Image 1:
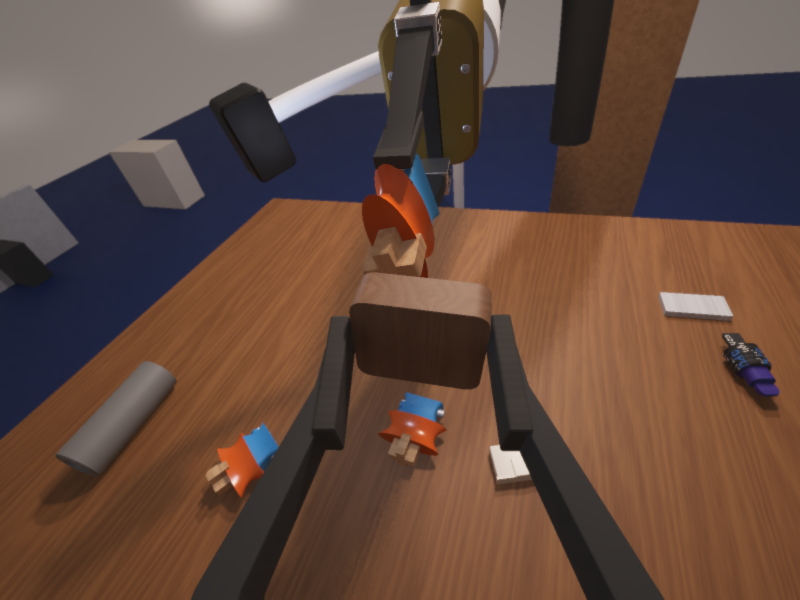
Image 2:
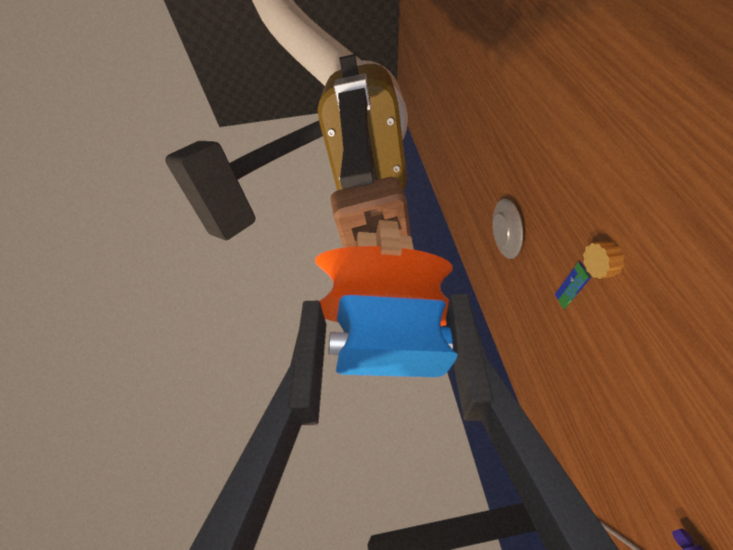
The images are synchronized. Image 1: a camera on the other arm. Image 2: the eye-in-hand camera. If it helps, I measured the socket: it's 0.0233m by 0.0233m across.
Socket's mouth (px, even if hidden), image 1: [409, 313]
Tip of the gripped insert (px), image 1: [390, 274]
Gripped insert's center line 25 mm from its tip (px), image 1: [402, 231]
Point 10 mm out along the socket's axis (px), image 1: [414, 294]
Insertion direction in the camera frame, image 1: [-0.19, 0.66, -0.72]
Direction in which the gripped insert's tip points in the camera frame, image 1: [-0.18, 0.76, -0.62]
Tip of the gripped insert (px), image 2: [382, 240]
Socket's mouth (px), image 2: [377, 228]
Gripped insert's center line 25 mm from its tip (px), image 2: [387, 287]
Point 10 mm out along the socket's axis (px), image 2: [381, 242]
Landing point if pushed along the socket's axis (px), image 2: [373, 210]
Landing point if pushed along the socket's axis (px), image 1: [378, 309]

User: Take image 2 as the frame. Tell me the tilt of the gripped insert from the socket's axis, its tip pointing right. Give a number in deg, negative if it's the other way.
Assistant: 8

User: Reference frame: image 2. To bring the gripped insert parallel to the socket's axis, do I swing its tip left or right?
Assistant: Left

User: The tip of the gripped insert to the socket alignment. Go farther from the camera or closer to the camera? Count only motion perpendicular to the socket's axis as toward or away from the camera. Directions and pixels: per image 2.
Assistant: Farther

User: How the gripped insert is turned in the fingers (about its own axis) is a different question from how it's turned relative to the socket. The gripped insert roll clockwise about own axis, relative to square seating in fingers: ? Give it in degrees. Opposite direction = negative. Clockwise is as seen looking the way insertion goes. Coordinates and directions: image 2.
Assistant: 12

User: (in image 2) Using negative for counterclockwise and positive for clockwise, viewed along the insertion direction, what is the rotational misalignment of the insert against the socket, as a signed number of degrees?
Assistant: +19°
